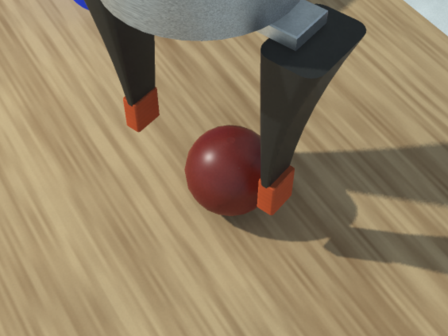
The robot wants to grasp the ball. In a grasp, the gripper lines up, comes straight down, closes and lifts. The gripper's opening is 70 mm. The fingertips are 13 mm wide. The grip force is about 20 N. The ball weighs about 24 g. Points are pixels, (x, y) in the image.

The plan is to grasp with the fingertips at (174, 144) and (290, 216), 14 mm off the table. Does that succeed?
Yes
